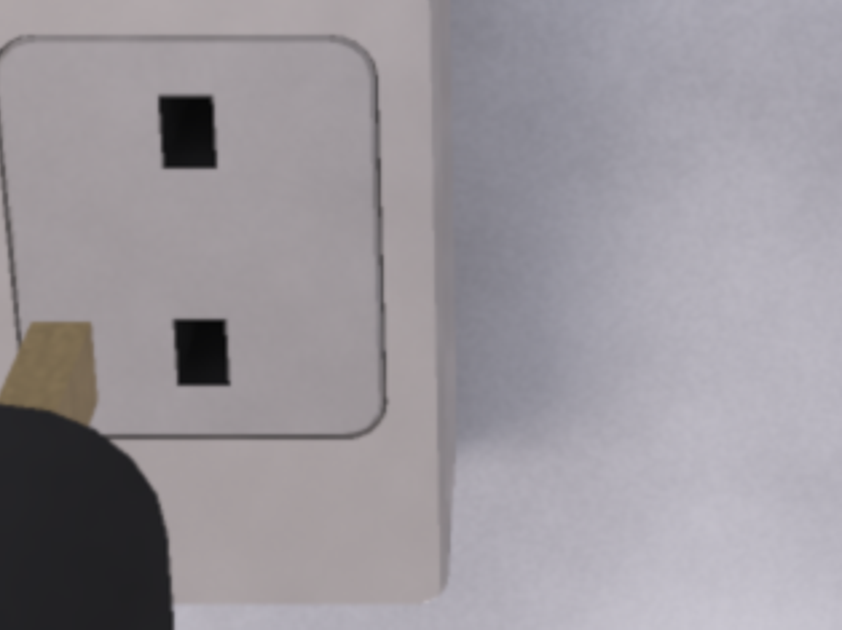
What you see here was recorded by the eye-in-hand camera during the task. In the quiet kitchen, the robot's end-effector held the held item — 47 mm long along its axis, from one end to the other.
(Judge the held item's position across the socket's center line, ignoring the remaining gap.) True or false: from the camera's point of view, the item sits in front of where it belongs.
True
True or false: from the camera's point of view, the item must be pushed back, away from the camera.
True
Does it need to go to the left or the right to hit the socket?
right
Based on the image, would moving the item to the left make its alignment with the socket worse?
Yes
